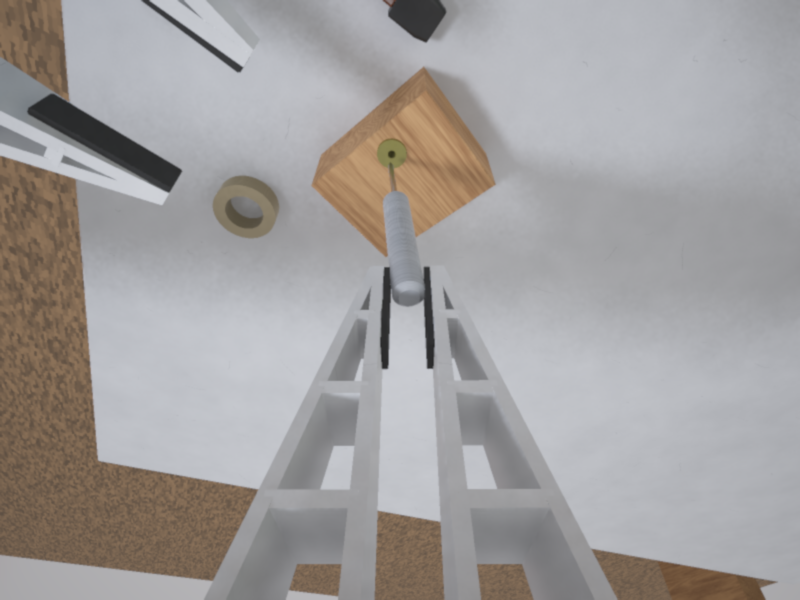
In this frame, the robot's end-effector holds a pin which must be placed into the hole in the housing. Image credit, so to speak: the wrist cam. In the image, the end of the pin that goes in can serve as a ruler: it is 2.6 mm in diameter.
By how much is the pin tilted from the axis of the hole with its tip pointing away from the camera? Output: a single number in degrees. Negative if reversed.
1

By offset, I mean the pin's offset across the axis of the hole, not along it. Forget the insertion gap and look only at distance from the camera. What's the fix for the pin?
Move it toward the camera.

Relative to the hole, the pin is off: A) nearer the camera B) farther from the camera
B

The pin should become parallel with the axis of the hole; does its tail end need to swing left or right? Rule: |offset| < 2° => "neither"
left

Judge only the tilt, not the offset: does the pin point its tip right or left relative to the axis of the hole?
left

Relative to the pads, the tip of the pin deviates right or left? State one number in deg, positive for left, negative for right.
5

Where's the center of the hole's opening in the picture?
(391, 154)

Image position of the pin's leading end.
(390, 162)

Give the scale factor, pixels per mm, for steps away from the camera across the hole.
2.0

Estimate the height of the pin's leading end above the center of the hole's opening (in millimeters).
6.3 mm

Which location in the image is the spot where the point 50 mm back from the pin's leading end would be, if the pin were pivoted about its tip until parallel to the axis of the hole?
(387, 219)

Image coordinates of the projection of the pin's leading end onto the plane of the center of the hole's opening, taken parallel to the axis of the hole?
(390, 156)
